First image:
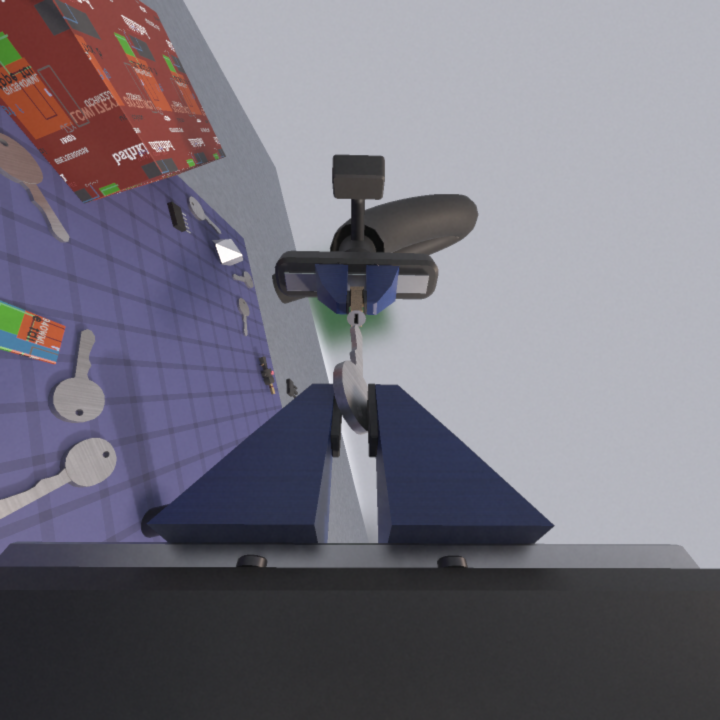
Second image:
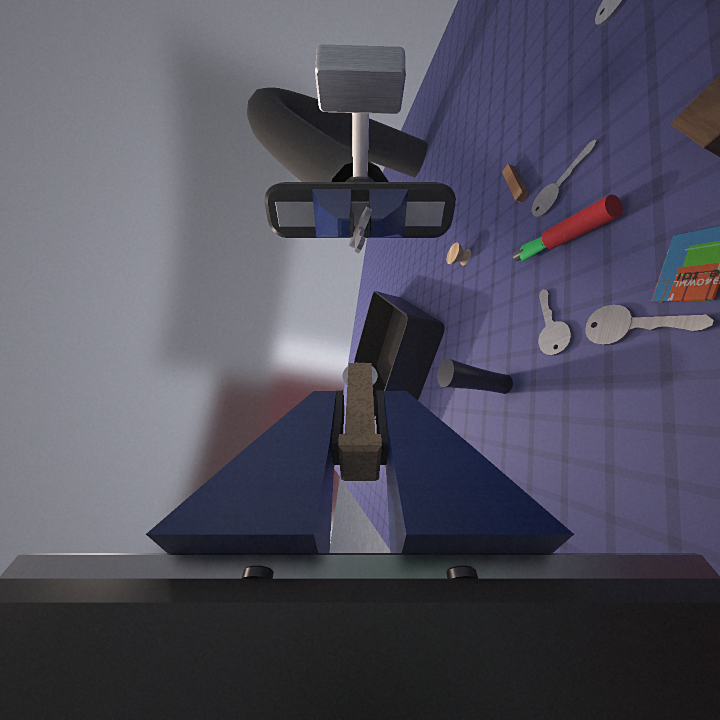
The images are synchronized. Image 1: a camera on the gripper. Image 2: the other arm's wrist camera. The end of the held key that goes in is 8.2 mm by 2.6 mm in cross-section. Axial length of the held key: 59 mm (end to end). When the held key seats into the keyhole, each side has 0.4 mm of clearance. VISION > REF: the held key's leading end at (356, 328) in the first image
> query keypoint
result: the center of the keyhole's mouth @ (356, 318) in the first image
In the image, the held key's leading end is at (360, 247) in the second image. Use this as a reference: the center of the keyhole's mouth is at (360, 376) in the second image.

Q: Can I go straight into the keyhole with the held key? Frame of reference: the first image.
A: Not yet. Twist the held key 28° clockwise, as seen from its tail end. Shift the held key 32.7 mm away from the camera. Then push it straight in.
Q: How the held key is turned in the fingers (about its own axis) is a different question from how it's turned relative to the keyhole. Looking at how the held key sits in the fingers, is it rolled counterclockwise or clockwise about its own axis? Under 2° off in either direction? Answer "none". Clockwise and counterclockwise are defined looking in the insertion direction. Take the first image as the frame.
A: counterclockwise
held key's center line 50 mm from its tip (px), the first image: (355, 405)
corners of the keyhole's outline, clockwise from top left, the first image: (354, 313), (358, 313), (358, 323), (354, 323)
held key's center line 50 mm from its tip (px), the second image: (360, 226)
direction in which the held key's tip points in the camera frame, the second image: [0.00, 0.60, -0.80]
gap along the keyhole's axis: 65.9 mm
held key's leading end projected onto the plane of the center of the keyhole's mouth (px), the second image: (360, 301)
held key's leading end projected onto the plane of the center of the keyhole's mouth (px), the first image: (356, 276)
